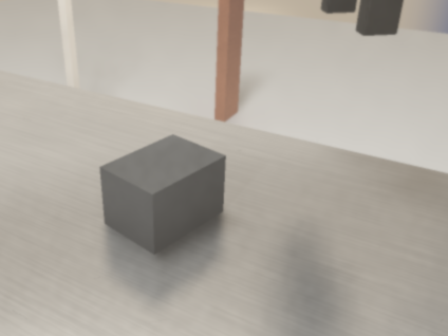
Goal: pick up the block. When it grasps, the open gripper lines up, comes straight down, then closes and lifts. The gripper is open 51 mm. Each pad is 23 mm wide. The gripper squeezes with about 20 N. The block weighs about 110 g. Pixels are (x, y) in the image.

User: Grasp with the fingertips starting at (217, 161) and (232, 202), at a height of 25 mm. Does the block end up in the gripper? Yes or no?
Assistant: No
